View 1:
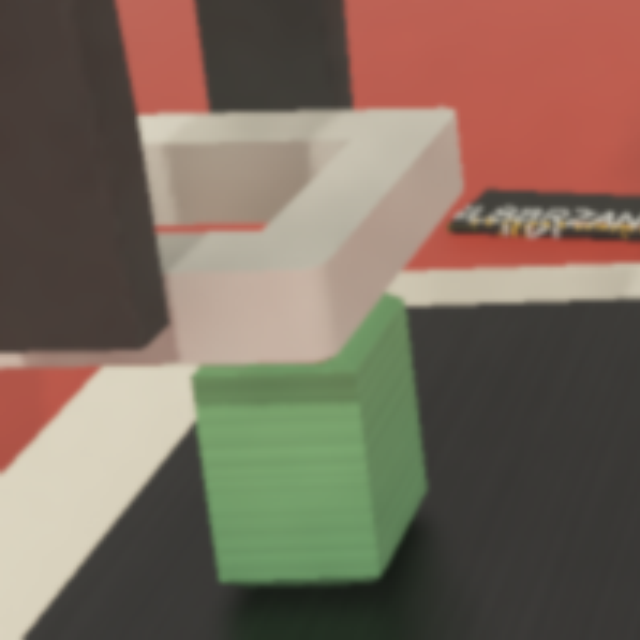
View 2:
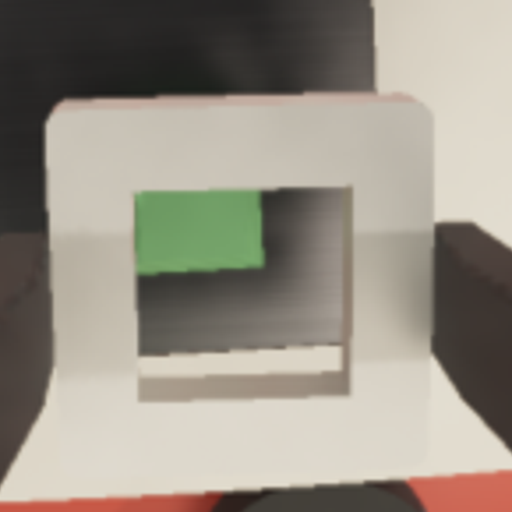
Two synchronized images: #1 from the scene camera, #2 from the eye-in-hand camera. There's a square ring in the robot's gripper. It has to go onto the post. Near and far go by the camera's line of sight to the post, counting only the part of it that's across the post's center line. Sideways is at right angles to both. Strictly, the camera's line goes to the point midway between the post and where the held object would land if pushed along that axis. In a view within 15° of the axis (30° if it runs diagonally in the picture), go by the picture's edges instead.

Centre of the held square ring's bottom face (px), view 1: (205, 270)
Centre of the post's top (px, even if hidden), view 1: (299, 319)
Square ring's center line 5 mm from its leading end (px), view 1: (199, 226)
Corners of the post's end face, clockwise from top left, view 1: (260, 294), (379, 290), (339, 345), (214, 350)
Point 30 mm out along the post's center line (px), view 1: (265, 56)
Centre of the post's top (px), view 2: (191, 206)
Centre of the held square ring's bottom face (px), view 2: (239, 275)
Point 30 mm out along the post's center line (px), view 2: (197, 263)
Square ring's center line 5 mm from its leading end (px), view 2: (241, 286)
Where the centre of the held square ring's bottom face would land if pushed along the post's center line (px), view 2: (235, 259)
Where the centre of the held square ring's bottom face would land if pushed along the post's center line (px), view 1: (216, 343)
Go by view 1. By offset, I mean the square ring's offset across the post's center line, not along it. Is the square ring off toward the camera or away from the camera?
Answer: toward the camera
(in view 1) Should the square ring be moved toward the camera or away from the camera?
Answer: away from the camera
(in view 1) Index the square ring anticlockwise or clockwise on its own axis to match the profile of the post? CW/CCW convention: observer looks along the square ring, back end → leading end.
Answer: Anticlockwise
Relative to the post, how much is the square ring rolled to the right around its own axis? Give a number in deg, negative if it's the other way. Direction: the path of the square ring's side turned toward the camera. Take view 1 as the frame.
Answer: -2
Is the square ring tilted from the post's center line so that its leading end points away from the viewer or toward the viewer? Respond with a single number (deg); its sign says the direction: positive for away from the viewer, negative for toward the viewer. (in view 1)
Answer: 0
